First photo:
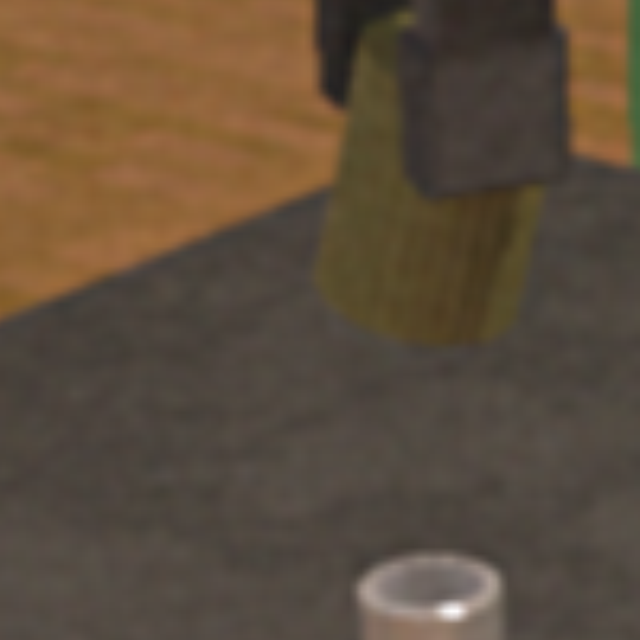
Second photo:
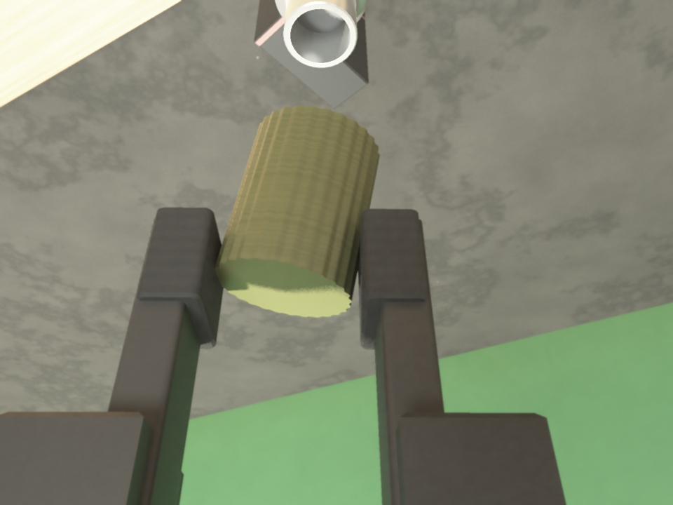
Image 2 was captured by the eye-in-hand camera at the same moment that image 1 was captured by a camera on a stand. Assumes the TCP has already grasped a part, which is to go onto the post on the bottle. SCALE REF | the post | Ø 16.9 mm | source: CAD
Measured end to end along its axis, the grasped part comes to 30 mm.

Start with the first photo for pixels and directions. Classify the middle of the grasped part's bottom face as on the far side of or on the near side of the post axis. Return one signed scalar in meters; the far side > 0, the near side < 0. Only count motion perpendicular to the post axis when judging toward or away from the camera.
0.0001
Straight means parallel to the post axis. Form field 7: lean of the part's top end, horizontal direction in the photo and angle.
Right, 13°
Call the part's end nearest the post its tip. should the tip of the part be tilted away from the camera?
no
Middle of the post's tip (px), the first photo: (429, 584)
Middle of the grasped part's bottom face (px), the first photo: (415, 294)
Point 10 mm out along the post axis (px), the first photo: (426, 506)
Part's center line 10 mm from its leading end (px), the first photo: (432, 217)
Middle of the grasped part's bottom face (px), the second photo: (318, 147)
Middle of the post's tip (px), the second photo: (320, 37)
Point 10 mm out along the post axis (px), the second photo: (319, 63)
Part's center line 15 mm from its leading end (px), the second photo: (301, 214)
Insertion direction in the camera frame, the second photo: [0.00, -0.81, 0.59]
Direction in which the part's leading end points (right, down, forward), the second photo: [0.19, -0.88, 0.43]
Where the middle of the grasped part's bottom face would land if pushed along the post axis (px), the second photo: (320, 37)
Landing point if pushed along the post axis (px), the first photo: (429, 584)
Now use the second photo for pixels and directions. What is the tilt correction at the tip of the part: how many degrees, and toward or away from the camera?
11° away from the camera
